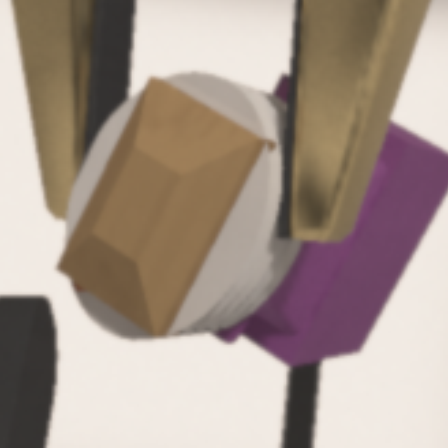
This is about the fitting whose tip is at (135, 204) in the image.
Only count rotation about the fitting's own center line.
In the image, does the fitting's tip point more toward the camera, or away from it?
toward
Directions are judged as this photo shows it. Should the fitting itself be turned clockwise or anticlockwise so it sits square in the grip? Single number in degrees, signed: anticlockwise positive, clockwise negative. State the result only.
25
